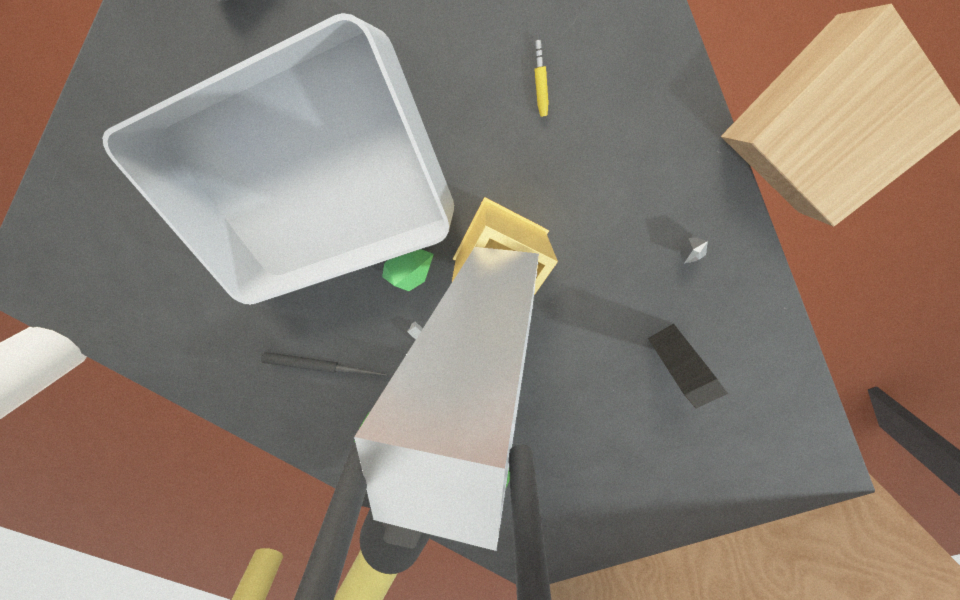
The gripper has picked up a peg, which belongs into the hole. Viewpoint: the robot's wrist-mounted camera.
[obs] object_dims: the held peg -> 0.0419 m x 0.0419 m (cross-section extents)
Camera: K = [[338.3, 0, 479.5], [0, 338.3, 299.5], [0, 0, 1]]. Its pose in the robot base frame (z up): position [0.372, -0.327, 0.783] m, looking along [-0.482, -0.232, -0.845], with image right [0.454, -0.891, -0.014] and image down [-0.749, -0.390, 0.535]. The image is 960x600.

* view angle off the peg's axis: 27 degrees

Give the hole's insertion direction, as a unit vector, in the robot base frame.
[0.00, 0.00, -1.00]

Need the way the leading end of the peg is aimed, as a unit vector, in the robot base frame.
[0.04, -0.19, -0.98]

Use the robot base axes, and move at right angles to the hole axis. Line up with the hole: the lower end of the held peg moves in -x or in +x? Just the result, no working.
-x
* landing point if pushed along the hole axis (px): [503, 274]
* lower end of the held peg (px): [504, 279]

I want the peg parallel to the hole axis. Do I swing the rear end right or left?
right
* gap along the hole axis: 6.8 mm

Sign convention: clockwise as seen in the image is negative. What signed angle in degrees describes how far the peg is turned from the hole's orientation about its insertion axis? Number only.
26

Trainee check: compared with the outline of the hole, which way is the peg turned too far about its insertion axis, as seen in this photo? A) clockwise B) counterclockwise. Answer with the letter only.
B

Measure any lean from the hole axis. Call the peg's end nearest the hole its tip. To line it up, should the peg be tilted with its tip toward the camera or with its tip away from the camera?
Tilt it 4° with its tip toward the camera.

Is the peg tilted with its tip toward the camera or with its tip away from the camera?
It's tilted 4° with its tip away from the camera.

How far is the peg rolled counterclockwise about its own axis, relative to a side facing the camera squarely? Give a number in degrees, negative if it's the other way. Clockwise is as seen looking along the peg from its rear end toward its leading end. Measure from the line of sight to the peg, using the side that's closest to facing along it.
+13

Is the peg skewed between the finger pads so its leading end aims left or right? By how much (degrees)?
right, 11 degrees
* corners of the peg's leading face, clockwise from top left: [474, 246], [539, 253], [532, 309], [473, 302]
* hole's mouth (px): [502, 277]
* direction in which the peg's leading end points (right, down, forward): [0.21, -0.48, 0.85]

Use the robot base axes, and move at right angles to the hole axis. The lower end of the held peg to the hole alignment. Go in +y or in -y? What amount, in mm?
-y, 0.2 mm

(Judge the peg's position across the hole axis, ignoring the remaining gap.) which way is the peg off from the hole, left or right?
right
